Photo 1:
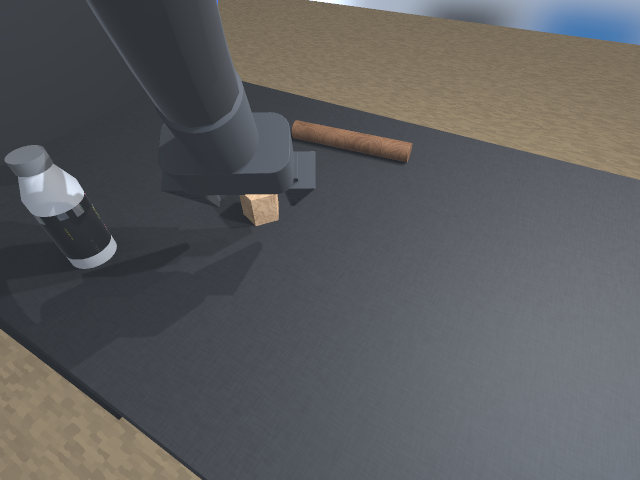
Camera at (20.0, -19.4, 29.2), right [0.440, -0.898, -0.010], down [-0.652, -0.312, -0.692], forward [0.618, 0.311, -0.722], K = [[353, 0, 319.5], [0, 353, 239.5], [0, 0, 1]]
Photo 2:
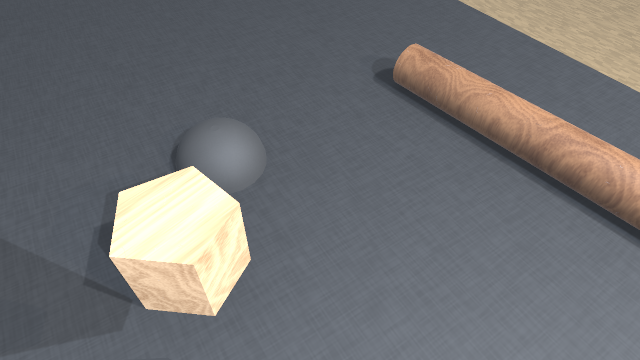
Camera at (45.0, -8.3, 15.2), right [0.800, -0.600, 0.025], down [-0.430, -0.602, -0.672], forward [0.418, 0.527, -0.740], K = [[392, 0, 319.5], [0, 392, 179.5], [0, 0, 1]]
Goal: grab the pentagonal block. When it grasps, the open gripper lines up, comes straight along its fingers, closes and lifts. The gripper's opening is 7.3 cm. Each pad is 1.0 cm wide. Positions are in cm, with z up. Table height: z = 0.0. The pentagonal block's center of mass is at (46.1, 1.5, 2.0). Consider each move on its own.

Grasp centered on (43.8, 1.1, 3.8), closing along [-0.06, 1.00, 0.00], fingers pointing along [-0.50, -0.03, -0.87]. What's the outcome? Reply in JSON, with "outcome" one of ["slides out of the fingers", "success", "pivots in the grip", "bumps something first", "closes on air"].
{"outcome": "slides out of the fingers"}

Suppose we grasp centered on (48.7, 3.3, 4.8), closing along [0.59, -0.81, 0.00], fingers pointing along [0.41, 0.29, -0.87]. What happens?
The fingers miss it, and close on air.

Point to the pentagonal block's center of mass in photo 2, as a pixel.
(184, 244)

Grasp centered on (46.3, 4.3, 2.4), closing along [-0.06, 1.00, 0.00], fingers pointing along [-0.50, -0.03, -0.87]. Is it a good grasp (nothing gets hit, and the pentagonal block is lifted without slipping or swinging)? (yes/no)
no

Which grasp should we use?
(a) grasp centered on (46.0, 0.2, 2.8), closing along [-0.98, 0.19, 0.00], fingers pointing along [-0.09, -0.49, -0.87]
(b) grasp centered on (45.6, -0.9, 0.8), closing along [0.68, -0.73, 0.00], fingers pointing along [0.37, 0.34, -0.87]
(a)

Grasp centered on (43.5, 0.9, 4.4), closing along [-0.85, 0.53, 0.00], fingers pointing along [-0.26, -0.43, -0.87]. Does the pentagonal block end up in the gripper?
No

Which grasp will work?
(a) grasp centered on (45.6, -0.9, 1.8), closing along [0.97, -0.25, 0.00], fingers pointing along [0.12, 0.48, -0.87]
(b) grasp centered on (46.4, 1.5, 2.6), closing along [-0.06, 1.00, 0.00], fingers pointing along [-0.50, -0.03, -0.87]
(b)

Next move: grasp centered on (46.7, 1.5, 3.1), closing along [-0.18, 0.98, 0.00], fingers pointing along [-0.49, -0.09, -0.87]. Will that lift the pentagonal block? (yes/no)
yes
